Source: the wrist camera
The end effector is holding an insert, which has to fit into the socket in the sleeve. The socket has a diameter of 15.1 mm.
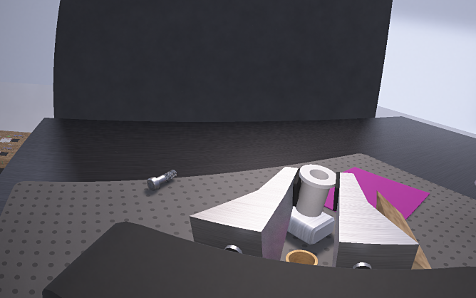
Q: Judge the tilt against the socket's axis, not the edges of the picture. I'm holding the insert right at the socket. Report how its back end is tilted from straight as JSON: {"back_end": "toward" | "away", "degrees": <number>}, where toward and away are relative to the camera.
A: {"back_end": "toward", "degrees": 5}
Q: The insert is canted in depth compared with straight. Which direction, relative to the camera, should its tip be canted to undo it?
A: Toward the camera
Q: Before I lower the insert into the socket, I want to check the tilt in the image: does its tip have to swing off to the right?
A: Yes
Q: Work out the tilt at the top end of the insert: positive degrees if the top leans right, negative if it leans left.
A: +7°
